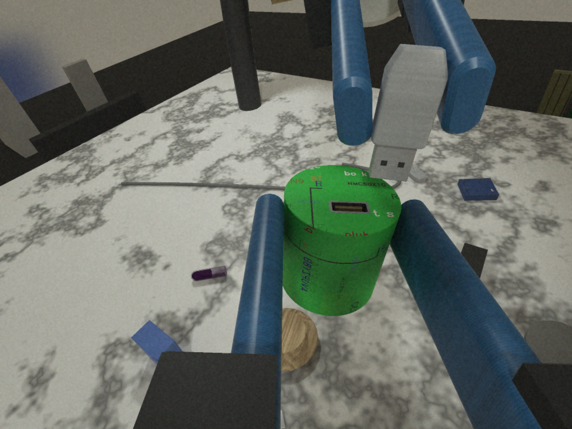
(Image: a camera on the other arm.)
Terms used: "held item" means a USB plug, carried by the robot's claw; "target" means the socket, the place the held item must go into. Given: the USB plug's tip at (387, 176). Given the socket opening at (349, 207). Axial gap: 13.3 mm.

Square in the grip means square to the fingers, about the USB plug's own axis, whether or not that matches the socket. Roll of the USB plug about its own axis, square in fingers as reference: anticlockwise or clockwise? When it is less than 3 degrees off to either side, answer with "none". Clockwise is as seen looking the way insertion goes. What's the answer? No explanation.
none
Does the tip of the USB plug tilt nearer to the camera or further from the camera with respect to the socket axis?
Nearer
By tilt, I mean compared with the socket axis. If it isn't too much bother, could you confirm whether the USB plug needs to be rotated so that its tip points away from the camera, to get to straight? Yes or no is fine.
Yes
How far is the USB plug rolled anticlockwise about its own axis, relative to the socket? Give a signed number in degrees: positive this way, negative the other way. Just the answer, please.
-7
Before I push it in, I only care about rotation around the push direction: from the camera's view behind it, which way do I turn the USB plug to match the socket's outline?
Counterclockwise
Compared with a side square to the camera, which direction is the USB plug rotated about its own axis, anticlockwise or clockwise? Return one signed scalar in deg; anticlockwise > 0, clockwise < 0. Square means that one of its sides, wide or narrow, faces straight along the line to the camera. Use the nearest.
+13
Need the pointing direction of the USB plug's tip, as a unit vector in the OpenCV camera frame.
[-0.05, 0.81, 0.59]
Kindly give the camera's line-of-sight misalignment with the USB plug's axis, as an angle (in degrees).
63
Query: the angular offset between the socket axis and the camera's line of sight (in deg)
53
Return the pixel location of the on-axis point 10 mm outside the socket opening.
(354, 183)
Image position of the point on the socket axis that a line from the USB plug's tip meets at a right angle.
(356, 175)
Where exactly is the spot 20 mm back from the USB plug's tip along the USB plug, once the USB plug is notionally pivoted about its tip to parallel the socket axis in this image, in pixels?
(404, 118)
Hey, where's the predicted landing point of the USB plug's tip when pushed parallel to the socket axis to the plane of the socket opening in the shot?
(378, 208)
